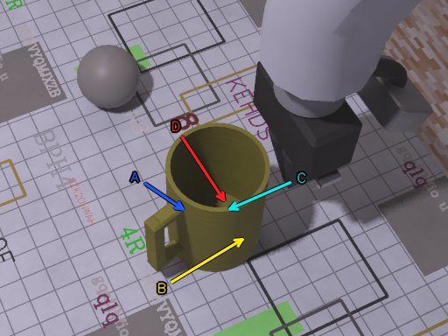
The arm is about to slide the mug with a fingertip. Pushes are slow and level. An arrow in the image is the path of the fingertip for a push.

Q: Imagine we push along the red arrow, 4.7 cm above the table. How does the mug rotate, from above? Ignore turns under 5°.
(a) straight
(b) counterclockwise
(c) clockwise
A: c
